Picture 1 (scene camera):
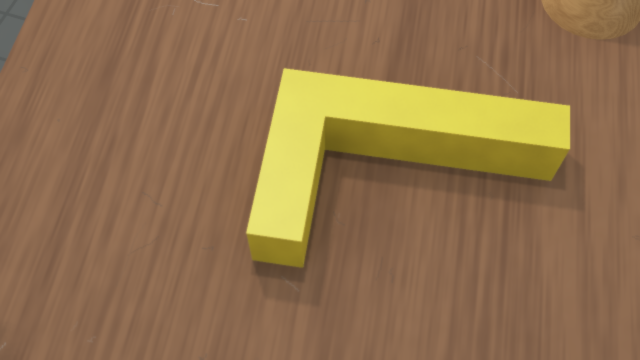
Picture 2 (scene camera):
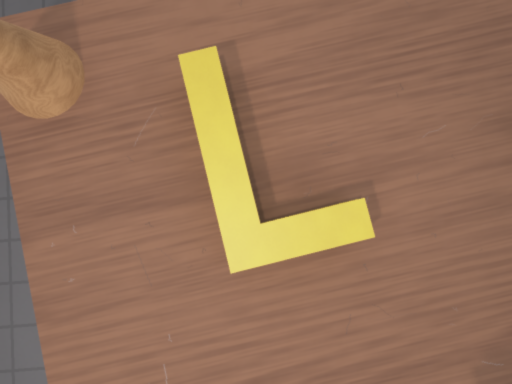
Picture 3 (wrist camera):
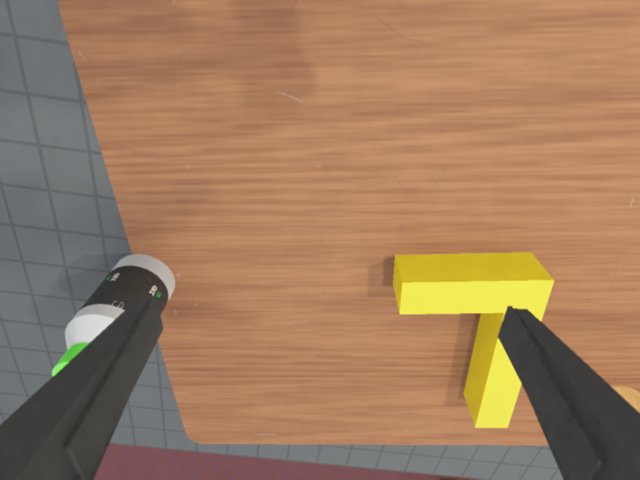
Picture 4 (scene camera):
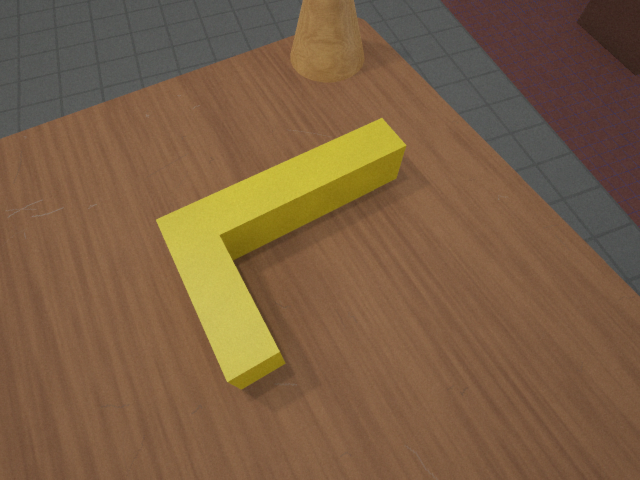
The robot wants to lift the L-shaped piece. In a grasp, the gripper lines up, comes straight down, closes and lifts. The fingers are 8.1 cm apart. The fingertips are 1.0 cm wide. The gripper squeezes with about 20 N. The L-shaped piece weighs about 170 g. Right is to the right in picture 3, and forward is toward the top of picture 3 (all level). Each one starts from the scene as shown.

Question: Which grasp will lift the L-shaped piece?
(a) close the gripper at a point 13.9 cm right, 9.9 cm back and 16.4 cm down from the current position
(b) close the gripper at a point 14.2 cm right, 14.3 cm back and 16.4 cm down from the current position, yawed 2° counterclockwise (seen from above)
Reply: (b)

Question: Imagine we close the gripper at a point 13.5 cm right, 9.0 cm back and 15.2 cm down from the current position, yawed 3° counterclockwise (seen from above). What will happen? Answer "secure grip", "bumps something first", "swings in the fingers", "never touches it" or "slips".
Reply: bumps something first

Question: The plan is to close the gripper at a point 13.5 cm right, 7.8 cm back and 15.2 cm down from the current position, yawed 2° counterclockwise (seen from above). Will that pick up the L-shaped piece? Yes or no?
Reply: No

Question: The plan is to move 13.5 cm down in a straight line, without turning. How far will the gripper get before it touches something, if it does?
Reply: All the way

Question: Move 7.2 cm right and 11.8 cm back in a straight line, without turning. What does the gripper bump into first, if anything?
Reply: Nothing

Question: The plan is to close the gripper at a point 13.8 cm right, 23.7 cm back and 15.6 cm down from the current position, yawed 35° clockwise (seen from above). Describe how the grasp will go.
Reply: It slips out as the fingers close.
